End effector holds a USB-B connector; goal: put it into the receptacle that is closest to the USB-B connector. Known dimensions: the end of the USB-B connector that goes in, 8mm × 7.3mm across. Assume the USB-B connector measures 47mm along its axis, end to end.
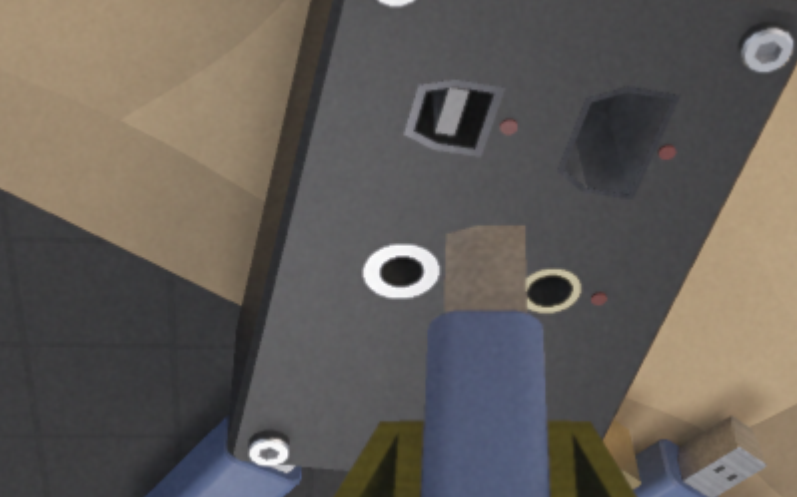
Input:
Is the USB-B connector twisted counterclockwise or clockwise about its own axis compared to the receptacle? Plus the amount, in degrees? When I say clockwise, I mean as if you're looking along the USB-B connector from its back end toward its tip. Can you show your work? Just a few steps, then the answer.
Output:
Across its tip, its midline runs from (446, 251) to (523, 251)
Matched to the receptacle, that would run from (448, 244) to (522, 257)
So it's rolled about 16° counterclockwise
Final answer: counterclockwise, 16 deg
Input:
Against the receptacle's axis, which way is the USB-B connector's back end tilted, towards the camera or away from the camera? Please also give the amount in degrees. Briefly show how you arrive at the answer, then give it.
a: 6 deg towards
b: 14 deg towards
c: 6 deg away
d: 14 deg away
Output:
Tip at (485, 251)
20 mm back along its center line: (485, 436)
If it were straight, that would be at (506, 420)
The difference has a component of 15.0 px away from the camera
At about 7.51 px/mm, that's 15.0 / 7.51 = 2.0 mm
Its back end leans asin(2.0 / 20) = 6° that way, so its tip points towards the camera
Final answer: c
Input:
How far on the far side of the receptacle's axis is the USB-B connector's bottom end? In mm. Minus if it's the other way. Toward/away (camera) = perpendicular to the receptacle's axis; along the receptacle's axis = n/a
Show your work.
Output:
Tip at (485, 251), receptacle at (452, 116)
Gap along the axis ≈ 24.9 mm
Pushed straight in, it lands at (465, 92)
Its miss has a component of 22.2 px towards the camera
Scale that way ≈ 7.13 px/mm
Offset = 22.2 / 7.13 = 3.1 mm
Final answer: -3.1
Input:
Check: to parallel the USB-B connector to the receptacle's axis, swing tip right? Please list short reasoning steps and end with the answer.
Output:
Tip at (485, 251)
20 mm back along its center line: (485, 436)
If it were straight, that would be at (506, 420)
The difference has a component of 23.3 px left
At about 12.01 px/mm, that's 23.3 / 12.01 = 1.9 mm
Its back end leans asin(1.9 / 20) = 5° that way, so its tip points right
Final answer: no
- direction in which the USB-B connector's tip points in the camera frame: [0.00, -0.71, 0.70]
